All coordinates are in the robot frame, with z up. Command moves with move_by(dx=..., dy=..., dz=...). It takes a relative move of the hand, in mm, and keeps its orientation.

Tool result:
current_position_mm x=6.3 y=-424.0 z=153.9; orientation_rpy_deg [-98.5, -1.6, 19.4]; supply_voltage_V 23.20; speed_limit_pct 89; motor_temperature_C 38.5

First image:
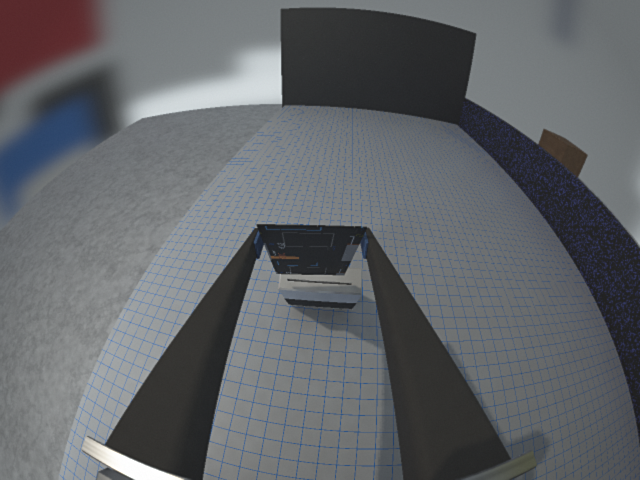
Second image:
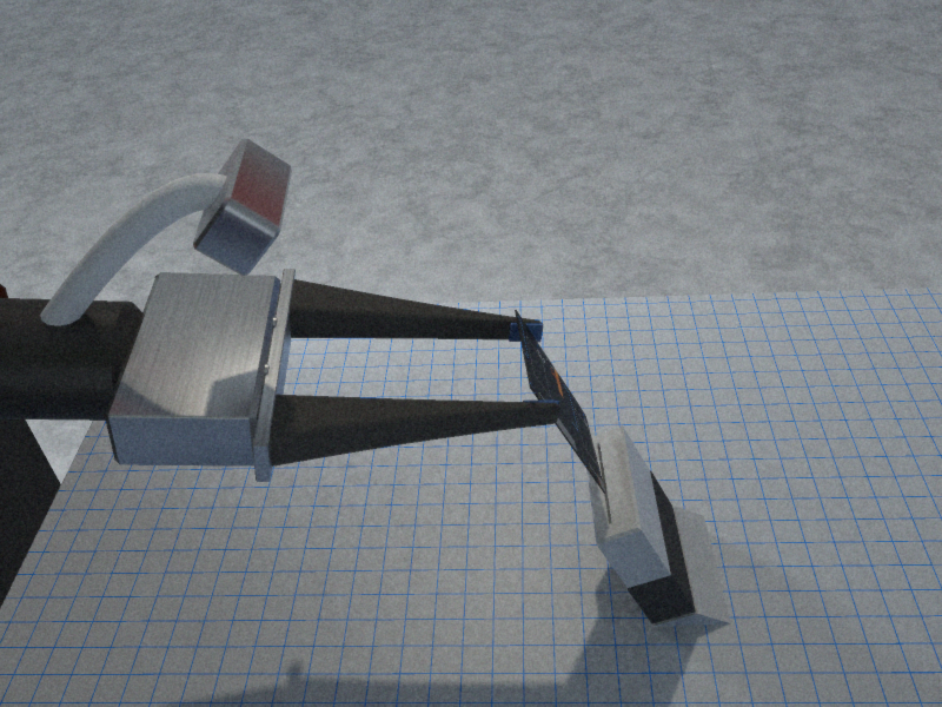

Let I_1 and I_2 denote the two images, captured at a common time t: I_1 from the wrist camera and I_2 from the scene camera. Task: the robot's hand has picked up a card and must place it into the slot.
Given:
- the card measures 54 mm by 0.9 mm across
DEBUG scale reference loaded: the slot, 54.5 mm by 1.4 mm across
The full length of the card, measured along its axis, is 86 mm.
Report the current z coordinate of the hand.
153.9
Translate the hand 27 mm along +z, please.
move_by(dx=0.0, dy=0.0, dz=27.0)
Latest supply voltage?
23.20 V
